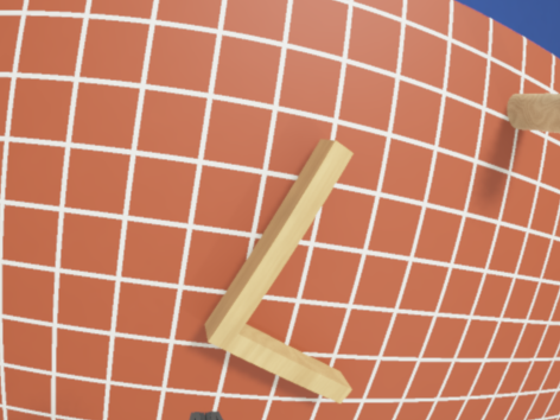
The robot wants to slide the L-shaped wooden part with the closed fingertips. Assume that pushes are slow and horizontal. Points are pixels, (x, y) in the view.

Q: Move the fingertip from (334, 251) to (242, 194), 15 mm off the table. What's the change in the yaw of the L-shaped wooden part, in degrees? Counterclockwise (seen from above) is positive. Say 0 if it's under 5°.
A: 28
